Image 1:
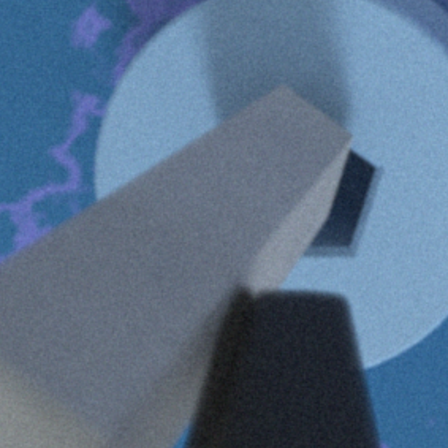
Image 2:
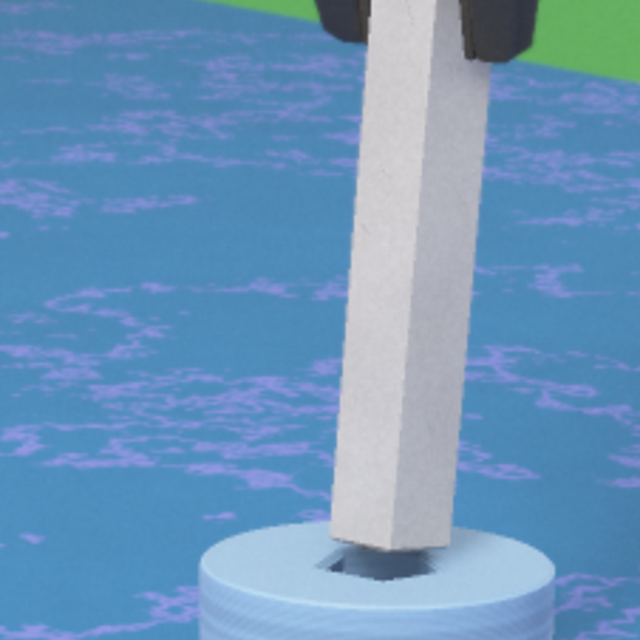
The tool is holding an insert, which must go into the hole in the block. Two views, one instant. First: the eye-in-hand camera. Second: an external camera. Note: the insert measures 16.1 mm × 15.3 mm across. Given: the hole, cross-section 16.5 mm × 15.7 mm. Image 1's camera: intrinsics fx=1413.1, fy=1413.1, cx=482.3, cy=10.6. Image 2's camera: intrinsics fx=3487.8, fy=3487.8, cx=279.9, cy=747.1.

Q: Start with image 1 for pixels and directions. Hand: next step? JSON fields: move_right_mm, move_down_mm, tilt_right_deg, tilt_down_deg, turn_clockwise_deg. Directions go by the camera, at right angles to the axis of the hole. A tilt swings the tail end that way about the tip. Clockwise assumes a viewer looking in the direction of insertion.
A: {"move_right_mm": 2.1, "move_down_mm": 4.4, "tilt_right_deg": -1, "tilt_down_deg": 4, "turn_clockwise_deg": 0}
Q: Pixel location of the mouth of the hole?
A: (305, 190)
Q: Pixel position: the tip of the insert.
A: (284, 157)
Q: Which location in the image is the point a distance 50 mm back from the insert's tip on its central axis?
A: (182, 254)
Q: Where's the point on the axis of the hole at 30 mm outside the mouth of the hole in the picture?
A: (254, 269)
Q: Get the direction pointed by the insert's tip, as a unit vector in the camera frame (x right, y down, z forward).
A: [0.02, -0.05, 1.00]
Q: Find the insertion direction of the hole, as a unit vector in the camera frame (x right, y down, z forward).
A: [0.04, -0.12, 0.99]
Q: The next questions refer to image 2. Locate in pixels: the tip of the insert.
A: (388, 541)
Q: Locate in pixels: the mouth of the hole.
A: (382, 563)
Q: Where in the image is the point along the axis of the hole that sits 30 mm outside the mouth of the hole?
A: (387, 341)
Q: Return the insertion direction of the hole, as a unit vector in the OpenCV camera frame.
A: [-0.02, 0.96, 0.29]
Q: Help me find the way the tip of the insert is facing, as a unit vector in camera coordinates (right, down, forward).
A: [-0.07, 0.97, 0.25]
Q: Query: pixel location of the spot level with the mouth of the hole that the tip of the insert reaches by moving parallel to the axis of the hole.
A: (388, 554)
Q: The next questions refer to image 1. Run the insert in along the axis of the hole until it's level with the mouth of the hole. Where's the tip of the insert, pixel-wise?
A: (287, 153)
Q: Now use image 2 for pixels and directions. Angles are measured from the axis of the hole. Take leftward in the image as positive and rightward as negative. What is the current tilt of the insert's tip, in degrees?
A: 3°
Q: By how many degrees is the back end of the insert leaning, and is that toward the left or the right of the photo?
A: 3°, toward the right.
